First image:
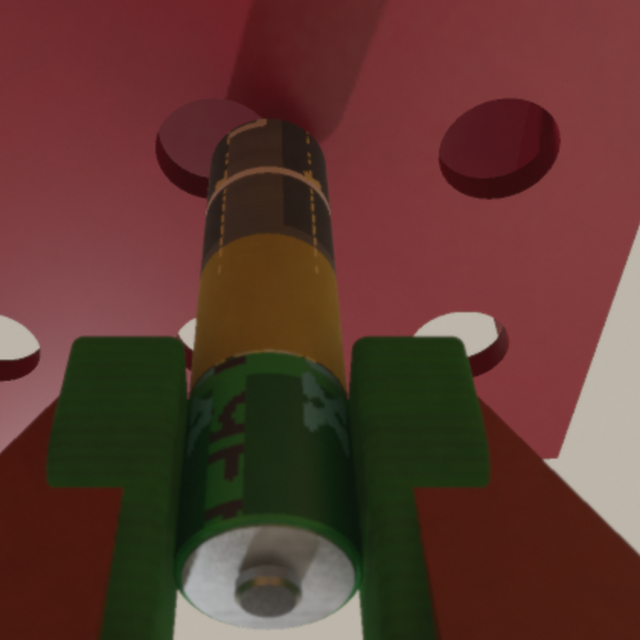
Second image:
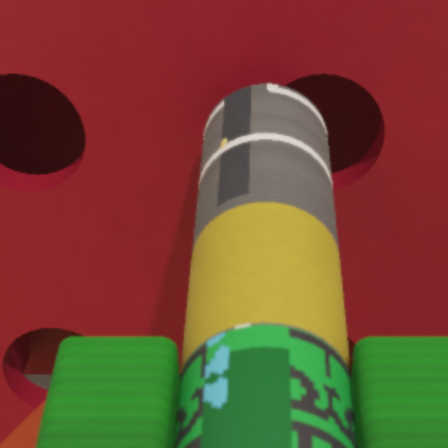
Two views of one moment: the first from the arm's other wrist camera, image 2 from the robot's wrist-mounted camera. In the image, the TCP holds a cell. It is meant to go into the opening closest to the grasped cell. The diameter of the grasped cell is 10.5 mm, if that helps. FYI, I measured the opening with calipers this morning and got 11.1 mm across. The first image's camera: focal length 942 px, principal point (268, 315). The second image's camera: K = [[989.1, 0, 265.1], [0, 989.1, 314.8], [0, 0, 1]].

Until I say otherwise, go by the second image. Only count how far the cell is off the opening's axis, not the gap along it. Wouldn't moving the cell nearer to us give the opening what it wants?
No
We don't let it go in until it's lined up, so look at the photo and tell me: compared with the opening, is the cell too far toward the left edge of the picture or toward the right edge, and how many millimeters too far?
Toward the left edge, 4.8 mm
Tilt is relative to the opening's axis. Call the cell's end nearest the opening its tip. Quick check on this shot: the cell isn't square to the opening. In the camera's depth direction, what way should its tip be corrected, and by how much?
Away from the camera, 5°
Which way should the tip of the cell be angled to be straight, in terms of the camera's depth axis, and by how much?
Away from the camera, 5°
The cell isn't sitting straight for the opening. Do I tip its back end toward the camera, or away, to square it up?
Toward
